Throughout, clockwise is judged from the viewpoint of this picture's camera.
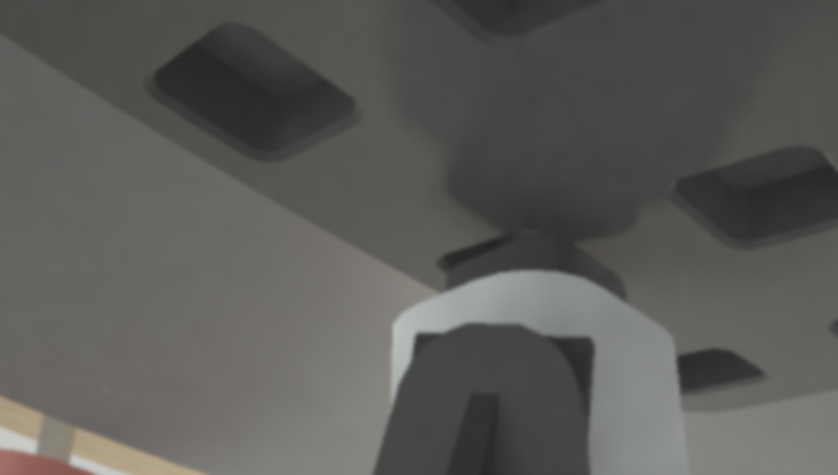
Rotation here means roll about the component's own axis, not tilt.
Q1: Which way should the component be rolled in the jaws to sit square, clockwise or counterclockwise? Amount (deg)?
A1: Clockwise, 25 degrees
